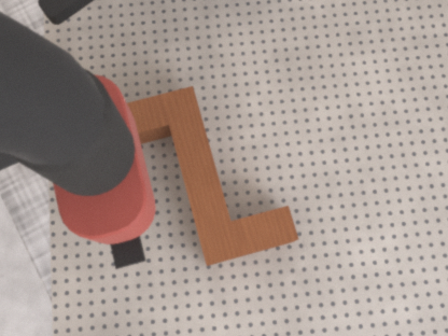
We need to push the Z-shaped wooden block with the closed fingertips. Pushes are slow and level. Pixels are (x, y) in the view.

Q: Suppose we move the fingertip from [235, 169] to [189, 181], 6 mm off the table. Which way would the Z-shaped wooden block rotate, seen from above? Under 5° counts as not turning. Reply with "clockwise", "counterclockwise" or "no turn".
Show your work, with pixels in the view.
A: In the view, it goes mostly left.
The center of mass is at [199, 176].
The push's line passes through the center of mass.
Pushing left, through the center of mass, slides it with almost no turn.
Answer: no turn
